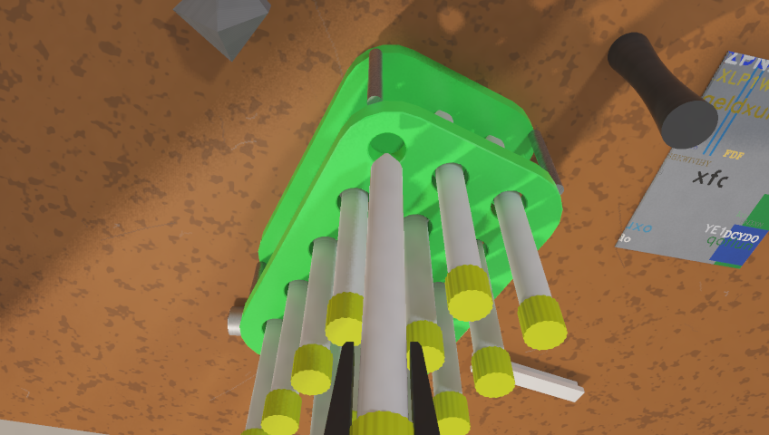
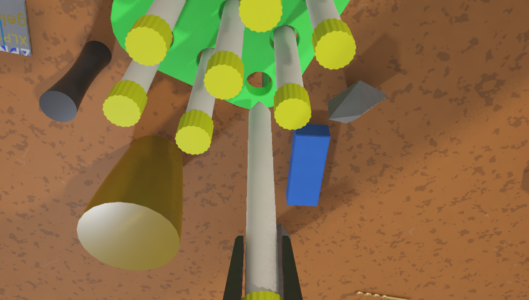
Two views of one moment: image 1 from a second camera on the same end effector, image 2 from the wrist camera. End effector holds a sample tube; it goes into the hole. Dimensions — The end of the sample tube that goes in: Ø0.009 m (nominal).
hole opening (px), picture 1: [387, 150]
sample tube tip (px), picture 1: [386, 156]
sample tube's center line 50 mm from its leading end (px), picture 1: [384, 264]
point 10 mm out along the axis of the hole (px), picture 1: [387, 167]
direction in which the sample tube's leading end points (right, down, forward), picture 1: [0.01, -0.59, 0.81]
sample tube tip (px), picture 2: [259, 103]
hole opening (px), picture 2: [258, 84]
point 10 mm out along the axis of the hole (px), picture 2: [258, 95]
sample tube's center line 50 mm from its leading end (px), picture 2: [260, 183]
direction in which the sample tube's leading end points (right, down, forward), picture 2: [-0.01, -0.63, 0.78]
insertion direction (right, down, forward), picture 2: [0.00, -0.61, 0.79]
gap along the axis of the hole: 10 mm
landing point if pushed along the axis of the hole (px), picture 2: [259, 92]
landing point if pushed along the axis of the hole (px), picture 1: [386, 139]

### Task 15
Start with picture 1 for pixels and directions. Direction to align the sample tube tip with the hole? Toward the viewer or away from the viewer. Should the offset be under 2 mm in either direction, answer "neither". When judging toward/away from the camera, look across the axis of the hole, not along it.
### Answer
away

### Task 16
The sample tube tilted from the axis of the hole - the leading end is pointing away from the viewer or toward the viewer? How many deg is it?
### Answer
away, 1°

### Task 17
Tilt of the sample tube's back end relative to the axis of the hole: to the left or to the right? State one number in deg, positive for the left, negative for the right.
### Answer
+1
